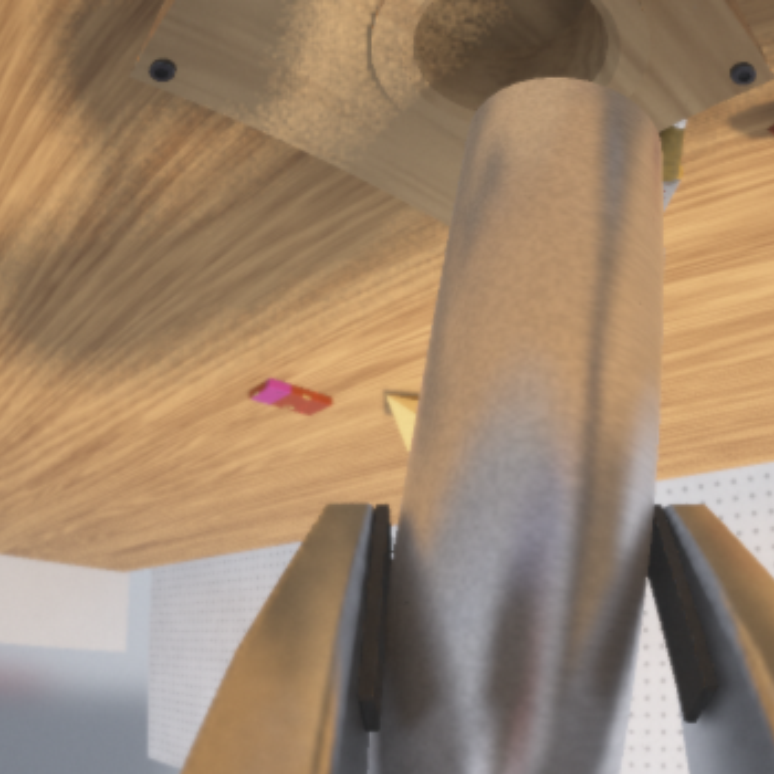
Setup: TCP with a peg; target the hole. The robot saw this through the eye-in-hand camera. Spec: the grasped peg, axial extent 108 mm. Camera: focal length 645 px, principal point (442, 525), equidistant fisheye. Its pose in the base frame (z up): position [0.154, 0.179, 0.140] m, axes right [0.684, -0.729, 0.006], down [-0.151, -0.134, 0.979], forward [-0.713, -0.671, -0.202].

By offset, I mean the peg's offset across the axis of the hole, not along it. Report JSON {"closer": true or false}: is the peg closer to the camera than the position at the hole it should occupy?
{"closer": false}
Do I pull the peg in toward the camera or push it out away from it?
Pull it in toward the camera, 1.5 mm.
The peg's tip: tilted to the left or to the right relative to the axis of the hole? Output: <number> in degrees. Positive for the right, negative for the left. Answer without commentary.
9
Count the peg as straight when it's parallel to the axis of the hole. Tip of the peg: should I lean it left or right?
Left.
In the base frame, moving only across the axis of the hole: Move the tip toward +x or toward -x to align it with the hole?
-x
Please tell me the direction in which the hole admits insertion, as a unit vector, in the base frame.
[0.00, 0.00, -1.00]
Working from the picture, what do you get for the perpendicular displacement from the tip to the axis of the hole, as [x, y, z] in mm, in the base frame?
[-4.6, 5.0, 0.0]
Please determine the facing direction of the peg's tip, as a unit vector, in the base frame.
[0.13, -0.09, -0.99]
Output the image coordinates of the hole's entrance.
(512, 54)
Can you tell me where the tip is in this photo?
(564, 148)
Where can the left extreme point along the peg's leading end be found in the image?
(469, 148)
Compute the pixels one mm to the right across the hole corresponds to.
5.4
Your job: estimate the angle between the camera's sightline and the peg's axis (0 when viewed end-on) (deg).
46°
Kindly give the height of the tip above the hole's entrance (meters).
0.0260 m
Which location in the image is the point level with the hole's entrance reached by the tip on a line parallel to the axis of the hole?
(548, 56)
